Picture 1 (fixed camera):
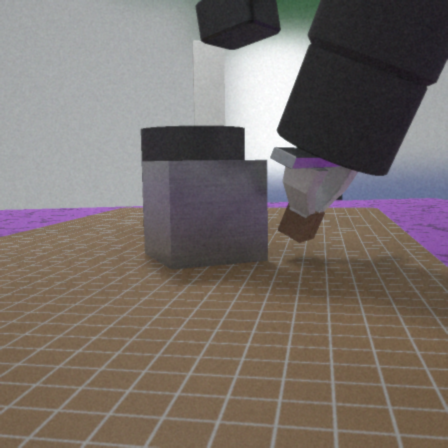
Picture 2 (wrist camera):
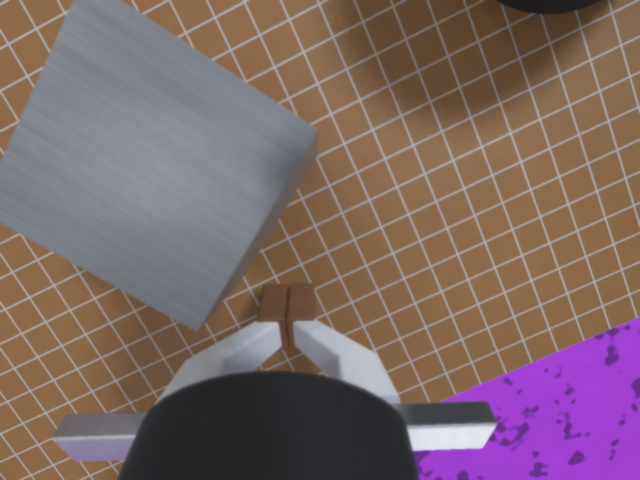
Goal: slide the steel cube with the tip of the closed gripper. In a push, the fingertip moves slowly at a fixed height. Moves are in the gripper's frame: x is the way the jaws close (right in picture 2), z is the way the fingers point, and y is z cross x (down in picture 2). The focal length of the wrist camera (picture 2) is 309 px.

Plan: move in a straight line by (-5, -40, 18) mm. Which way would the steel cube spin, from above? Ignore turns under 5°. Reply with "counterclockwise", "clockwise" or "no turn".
counterclockwise

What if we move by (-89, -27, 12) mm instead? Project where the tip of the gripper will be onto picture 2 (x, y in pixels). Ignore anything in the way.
(33, 226)

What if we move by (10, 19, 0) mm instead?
(317, 331)
